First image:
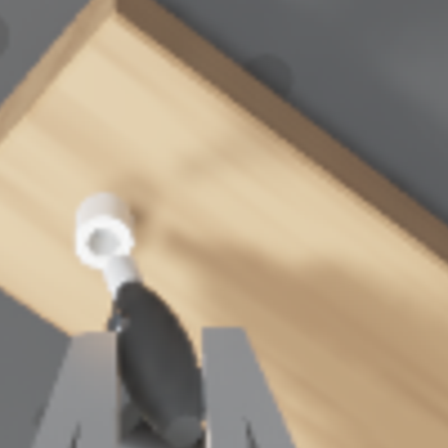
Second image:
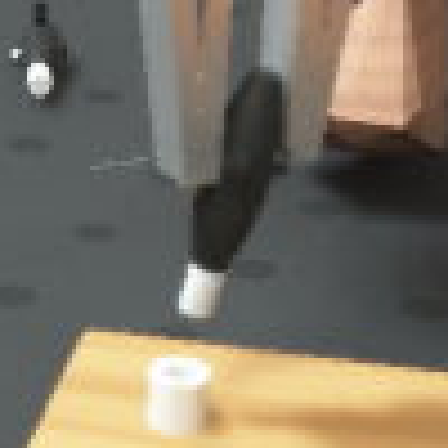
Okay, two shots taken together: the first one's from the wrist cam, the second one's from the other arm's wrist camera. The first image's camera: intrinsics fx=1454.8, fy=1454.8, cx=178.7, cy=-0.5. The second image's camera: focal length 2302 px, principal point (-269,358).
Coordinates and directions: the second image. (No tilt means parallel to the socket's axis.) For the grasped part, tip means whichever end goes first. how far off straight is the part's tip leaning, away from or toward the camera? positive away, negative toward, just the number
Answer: -4°

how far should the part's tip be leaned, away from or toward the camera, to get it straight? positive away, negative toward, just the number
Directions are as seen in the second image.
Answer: +4°

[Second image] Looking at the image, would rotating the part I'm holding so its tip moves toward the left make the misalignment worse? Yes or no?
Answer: Yes

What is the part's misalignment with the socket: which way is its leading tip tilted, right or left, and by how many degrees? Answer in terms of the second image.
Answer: Left, 12 degrees

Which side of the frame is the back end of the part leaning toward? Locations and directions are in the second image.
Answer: Right

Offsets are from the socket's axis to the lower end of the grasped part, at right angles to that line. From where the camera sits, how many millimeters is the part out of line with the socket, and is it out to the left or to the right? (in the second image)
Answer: 1.3 mm, to the right

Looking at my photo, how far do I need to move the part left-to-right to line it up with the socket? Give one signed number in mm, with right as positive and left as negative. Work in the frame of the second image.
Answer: -1.3 mm

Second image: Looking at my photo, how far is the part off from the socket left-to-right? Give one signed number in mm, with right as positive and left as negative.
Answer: +1.3 mm

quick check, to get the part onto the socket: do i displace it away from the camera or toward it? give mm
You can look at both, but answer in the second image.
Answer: toward the camera, 1.6 mm
